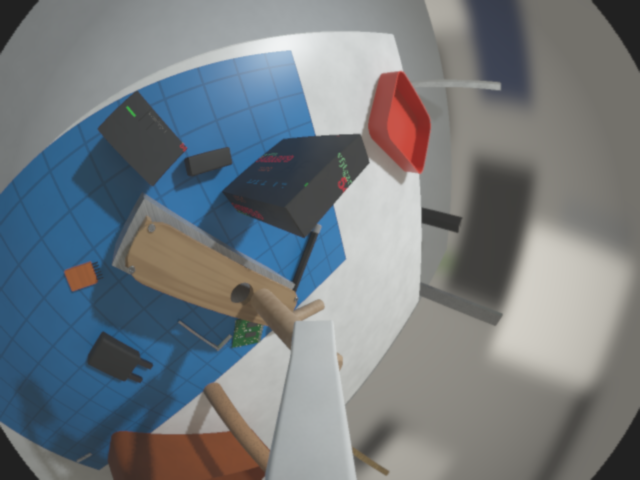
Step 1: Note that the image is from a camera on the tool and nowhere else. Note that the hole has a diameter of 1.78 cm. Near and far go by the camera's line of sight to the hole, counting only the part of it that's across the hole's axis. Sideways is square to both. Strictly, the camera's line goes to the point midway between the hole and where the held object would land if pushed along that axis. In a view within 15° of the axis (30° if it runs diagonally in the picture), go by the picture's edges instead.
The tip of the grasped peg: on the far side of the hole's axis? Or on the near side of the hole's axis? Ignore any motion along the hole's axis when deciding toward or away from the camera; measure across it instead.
far side

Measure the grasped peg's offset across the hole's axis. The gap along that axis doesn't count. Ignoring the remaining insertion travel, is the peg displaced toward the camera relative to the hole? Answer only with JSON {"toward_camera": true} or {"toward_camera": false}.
{"toward_camera": false}

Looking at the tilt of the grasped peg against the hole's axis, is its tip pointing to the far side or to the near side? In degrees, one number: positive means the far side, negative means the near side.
4
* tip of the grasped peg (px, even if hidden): [260, 297]
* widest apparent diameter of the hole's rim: 26 px
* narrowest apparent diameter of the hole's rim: 20 px
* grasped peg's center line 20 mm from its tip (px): [273, 312]
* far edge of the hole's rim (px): [249, 301]
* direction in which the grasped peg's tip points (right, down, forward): [-0.61, -0.29, 0.73]
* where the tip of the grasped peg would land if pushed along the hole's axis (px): [258, 296]
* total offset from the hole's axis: 14.3 mm
